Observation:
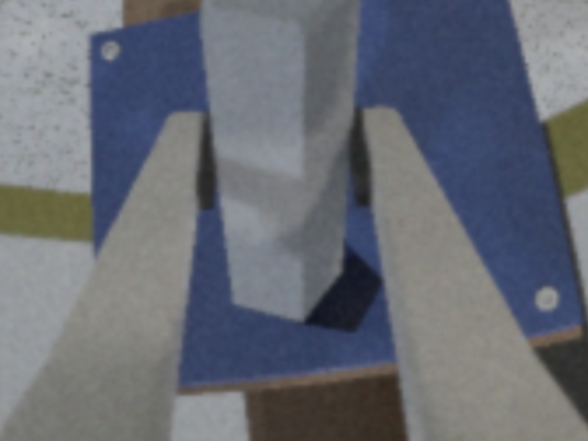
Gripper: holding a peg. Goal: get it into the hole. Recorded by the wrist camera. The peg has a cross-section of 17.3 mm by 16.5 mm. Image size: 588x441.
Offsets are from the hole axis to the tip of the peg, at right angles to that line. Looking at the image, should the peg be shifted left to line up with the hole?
No
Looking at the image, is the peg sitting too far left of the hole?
Yes
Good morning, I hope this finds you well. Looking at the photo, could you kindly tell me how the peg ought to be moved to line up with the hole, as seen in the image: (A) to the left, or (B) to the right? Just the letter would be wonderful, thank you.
B
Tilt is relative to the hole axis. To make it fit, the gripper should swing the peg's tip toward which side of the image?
Right
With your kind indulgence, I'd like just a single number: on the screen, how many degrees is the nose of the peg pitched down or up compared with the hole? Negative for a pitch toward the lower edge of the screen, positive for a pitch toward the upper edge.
-23°
